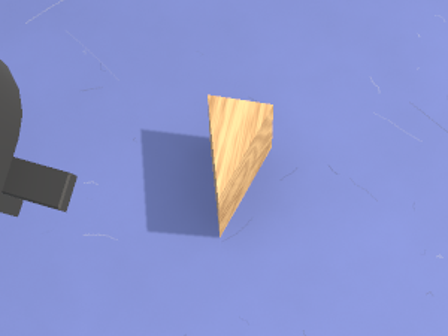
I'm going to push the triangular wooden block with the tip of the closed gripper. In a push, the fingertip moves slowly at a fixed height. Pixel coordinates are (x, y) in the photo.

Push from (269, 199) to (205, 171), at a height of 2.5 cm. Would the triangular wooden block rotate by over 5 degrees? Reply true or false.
true
